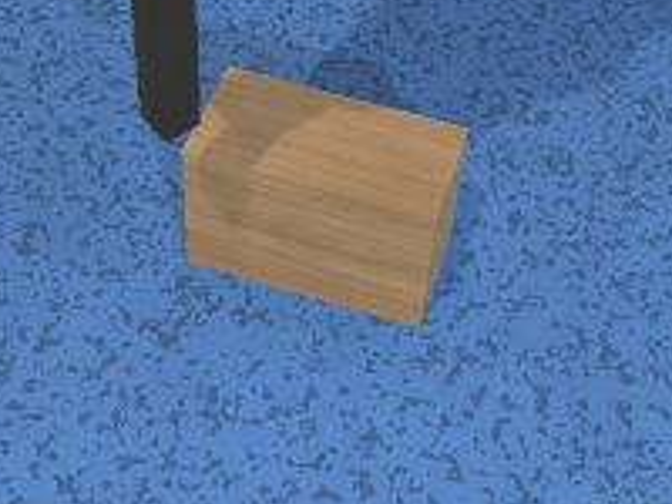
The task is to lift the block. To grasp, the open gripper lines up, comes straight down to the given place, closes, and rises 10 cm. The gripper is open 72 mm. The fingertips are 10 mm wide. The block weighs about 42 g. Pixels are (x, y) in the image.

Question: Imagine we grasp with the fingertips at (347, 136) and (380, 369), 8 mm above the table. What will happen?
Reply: It's held firmly, and lifts cleanly.
